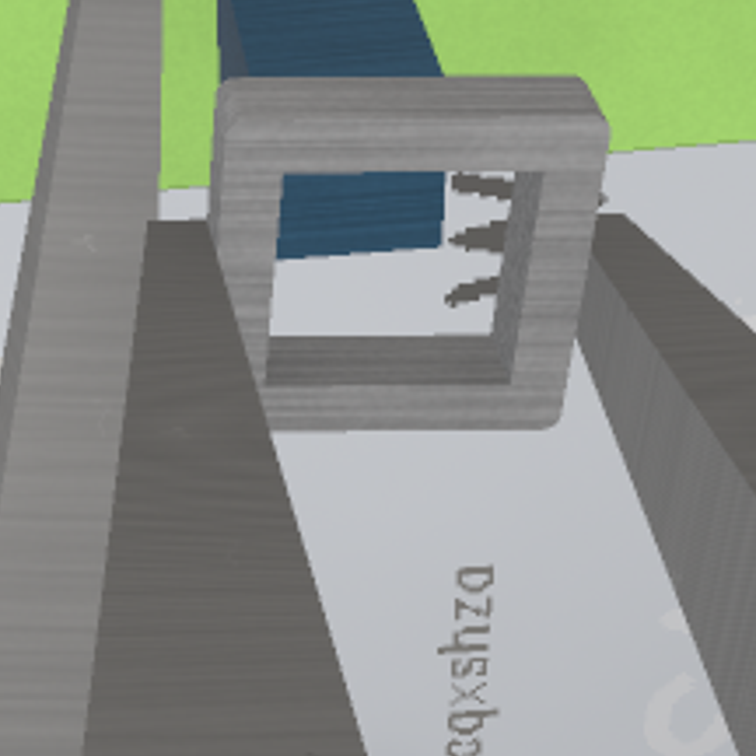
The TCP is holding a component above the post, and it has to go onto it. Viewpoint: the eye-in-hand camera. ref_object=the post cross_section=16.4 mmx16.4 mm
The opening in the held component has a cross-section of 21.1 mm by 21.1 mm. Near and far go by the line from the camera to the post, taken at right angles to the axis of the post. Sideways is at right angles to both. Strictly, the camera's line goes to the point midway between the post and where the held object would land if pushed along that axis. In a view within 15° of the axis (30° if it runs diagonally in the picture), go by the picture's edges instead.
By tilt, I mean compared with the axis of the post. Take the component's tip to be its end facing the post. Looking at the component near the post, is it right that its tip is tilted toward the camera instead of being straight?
No

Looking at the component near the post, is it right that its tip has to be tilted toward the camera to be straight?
Yes

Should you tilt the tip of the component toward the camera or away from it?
toward

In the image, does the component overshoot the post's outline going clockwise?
Yes.

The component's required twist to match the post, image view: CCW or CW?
CCW

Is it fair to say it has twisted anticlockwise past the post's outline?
No

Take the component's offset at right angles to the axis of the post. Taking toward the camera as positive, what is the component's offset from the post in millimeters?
-3.2 mm

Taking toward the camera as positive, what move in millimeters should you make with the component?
3.2 mm

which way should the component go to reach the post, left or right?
left
